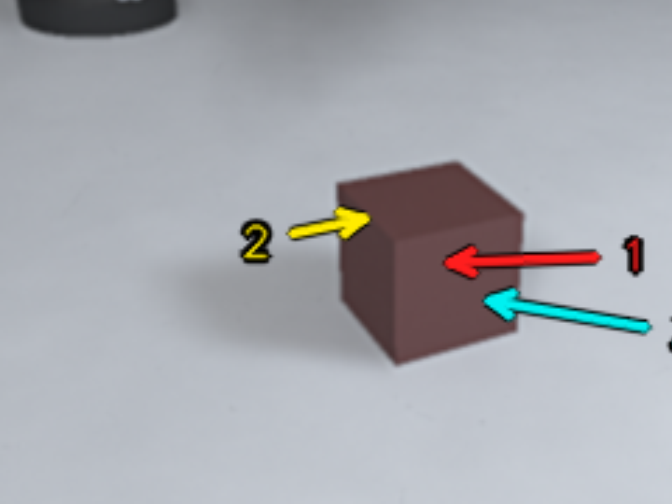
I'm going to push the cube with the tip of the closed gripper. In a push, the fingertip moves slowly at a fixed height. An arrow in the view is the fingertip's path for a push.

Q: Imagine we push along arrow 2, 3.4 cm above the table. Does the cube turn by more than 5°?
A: Yes
